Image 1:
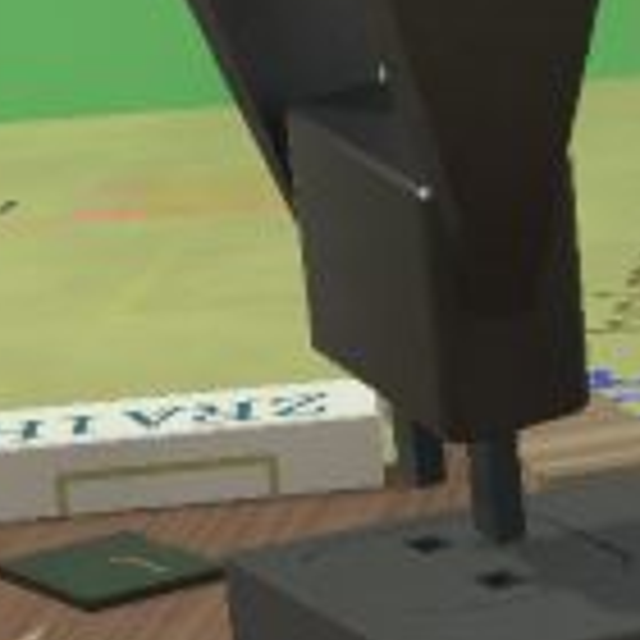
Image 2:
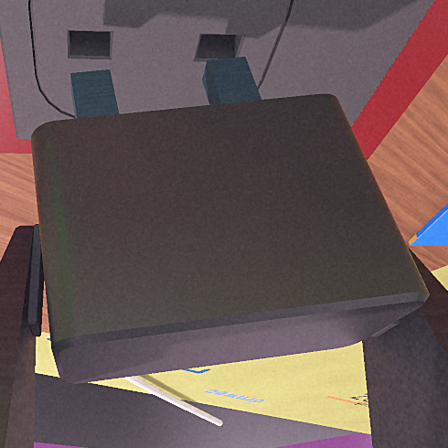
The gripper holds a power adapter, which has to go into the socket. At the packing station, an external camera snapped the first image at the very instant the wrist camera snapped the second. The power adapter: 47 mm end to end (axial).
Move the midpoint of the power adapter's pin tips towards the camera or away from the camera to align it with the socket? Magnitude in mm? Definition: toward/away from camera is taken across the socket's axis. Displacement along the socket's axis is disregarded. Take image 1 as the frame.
Towards, 0.1 mm

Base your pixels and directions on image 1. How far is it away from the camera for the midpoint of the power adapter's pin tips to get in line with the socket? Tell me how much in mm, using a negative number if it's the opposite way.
-0.1

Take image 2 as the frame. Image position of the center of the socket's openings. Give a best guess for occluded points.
(154, 46)

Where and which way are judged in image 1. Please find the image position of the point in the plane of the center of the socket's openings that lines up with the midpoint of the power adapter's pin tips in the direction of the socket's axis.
(465, 560)

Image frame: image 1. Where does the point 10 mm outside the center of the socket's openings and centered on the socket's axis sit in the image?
(458, 480)

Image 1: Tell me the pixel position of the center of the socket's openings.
(465, 561)

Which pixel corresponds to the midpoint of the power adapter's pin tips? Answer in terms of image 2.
(156, 72)

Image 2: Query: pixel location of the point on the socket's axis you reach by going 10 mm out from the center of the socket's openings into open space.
(158, 86)

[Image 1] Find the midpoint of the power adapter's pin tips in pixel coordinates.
(460, 507)

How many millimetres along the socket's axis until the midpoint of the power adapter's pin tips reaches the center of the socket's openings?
6.7 mm

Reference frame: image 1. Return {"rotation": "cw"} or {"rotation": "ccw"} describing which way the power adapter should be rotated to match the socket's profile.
{"rotation": "cw"}

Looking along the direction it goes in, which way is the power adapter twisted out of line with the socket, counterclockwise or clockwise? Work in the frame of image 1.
It's twisted 2° counterclockwise out of line.

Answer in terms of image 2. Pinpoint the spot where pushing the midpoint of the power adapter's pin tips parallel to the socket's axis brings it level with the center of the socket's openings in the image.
(154, 46)

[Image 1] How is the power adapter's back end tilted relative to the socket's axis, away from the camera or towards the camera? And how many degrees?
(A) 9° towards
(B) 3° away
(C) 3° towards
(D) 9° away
A

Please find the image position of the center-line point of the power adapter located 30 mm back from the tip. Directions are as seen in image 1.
(438, 268)

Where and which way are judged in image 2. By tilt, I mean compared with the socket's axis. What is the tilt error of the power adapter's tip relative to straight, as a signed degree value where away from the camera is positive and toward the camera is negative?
-5°

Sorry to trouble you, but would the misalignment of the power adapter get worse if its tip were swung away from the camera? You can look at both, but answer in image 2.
No
